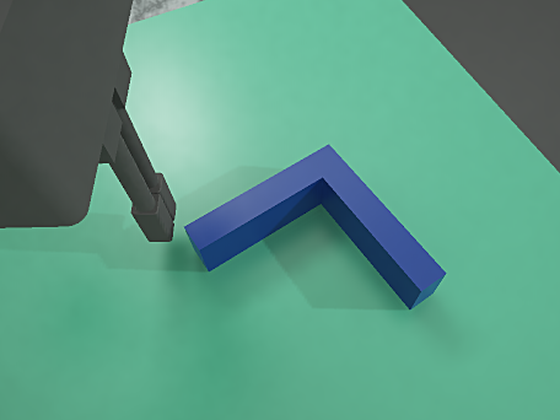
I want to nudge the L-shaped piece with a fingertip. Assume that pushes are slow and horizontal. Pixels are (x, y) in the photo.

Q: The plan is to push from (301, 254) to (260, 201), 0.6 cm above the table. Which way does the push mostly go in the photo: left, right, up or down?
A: up

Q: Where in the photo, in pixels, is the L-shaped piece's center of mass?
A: (318, 220)

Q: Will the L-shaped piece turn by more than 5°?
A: Yes.
